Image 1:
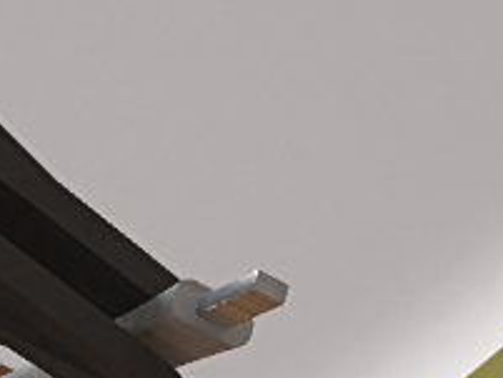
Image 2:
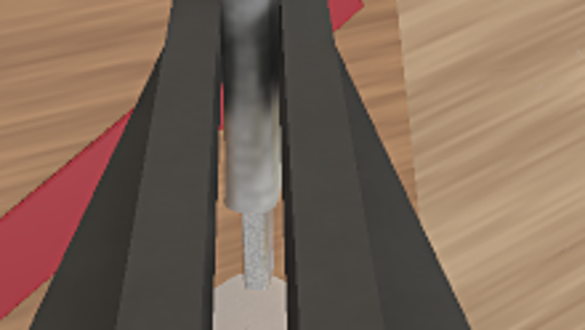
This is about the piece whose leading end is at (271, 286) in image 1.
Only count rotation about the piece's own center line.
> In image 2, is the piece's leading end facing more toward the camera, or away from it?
away
